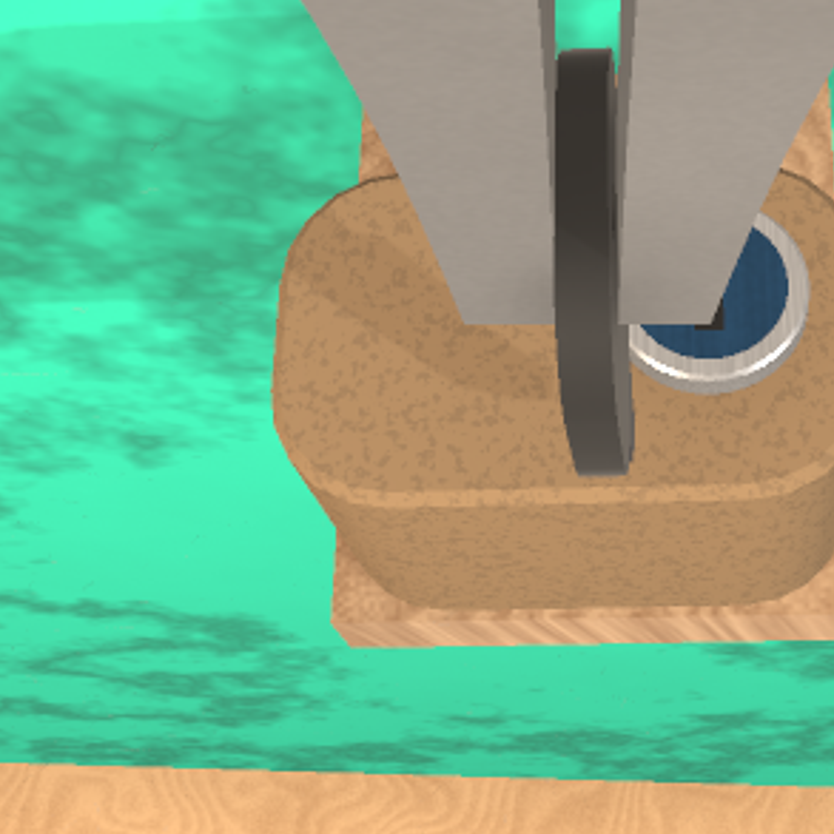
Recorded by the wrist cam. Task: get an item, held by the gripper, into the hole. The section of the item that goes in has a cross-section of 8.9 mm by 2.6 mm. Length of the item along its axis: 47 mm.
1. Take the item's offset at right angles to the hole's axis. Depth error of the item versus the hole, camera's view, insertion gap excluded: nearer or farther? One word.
nearer
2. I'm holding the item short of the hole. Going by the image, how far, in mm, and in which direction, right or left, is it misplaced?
9.0 mm, left
